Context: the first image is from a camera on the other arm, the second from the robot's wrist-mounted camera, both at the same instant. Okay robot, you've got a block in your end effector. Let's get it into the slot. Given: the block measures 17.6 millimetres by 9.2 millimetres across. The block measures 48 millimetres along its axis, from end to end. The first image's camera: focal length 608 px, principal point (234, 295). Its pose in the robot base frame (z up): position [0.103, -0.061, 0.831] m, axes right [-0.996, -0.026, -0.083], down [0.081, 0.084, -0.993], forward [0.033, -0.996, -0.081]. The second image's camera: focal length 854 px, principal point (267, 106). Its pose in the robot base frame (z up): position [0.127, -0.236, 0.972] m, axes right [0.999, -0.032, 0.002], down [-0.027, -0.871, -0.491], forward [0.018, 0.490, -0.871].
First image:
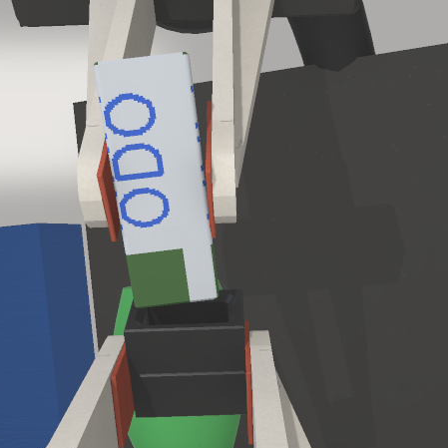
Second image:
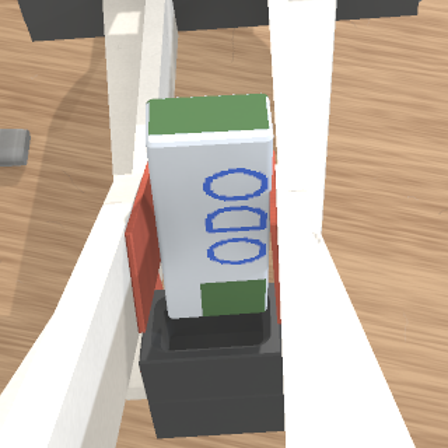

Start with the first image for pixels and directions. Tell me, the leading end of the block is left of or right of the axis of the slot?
Left

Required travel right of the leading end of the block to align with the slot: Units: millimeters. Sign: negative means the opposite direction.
2

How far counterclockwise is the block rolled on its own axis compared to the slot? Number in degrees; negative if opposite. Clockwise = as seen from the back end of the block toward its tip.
3

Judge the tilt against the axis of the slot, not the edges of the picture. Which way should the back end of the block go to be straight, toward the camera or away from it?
Toward the camera, by 11°.

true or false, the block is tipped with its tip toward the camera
true

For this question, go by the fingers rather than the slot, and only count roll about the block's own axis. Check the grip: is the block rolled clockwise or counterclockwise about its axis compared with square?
Counterclockwise

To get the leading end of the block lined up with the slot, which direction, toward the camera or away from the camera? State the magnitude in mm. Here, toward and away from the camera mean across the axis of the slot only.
2 mm away

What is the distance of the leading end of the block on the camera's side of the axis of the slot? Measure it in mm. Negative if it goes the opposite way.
2

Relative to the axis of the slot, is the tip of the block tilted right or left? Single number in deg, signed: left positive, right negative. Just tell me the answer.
-3

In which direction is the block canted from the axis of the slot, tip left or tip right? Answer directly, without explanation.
Right

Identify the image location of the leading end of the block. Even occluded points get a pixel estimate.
(177, 297)

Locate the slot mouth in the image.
(186, 308)

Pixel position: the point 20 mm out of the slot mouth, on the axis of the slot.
(179, 223)

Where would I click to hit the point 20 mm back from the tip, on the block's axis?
(164, 204)

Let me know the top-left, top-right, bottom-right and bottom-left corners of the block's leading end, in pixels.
(140, 296), (216, 287), (217, 299), (137, 308)

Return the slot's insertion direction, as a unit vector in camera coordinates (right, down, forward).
[0.03, 0.87, 0.48]

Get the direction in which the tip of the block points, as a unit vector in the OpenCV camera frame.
[0.11, 0.94, 0.31]

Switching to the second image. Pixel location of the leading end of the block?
(216, 293)

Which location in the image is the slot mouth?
(211, 320)

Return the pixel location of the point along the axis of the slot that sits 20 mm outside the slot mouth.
(199, 242)

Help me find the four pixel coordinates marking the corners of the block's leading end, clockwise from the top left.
(170, 277), (260, 271), (264, 311), (170, 317)

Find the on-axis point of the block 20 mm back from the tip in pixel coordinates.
(213, 230)

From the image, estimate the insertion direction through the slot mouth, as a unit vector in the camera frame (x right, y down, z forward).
[0.06, 0.80, 0.59]

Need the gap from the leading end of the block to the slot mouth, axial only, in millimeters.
4

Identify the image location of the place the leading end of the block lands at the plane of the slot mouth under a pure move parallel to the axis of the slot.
(219, 308)

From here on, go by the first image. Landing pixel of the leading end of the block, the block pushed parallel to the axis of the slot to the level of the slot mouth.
(179, 314)

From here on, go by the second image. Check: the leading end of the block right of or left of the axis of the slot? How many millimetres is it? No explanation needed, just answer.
2 mm right
